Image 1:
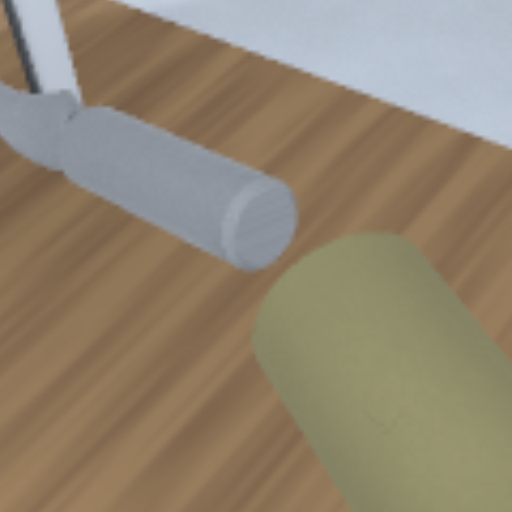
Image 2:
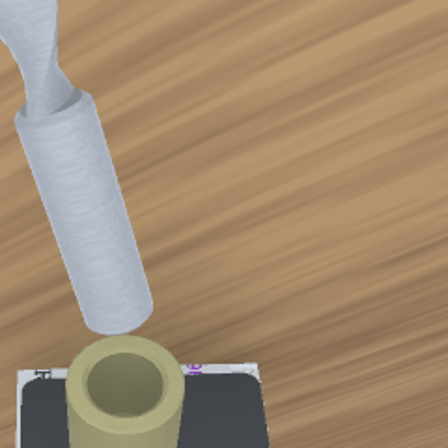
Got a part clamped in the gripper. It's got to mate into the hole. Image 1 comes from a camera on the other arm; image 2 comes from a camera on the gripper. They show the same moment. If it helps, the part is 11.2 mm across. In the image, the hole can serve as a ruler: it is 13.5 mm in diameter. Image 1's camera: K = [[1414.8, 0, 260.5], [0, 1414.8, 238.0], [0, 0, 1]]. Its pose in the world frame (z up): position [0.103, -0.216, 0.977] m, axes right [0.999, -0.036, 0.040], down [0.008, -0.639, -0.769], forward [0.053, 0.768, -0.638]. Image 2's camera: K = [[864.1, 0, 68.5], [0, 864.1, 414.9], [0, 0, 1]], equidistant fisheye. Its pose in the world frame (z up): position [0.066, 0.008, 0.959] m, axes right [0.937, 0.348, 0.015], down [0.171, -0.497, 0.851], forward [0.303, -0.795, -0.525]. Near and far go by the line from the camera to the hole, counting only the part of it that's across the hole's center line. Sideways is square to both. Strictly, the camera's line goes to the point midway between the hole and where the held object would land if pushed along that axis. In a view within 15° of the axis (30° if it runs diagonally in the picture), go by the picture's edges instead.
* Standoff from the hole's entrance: 16.6 mm
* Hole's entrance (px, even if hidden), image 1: [340, 308]
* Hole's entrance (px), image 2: [125, 381]
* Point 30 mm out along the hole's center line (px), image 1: [228, 152]
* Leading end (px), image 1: [266, 227]
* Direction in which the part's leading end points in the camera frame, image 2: [0.28, 0.70, 0.66]
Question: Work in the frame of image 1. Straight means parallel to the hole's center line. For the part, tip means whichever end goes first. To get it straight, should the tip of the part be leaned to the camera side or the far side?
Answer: Lean it 6° to the far side.
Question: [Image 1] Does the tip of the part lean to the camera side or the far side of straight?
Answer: It leans to the camera side, by 6°.
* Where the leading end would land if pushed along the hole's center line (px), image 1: [331, 319]
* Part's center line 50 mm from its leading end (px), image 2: [24, 23]
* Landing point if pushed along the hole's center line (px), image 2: [119, 375]
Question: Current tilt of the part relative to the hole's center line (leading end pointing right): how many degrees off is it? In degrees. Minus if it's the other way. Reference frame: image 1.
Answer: +20
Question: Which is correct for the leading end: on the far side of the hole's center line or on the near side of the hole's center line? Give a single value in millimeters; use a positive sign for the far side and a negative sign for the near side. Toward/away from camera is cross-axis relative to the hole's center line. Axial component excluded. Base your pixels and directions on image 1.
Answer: +0.6
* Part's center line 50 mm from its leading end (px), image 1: [45, 122]
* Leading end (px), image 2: [120, 317]
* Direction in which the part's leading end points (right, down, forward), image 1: [0.62, 0.30, -0.73]
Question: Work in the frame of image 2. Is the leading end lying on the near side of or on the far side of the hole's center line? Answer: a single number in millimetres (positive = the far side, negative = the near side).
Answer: +1.1
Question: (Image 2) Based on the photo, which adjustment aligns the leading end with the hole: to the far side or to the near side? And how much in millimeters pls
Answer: Near side, 1.1 mm
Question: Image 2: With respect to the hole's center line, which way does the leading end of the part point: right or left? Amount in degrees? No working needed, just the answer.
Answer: Right, 15°
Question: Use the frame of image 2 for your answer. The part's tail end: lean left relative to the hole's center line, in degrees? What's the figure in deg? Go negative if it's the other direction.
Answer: +15
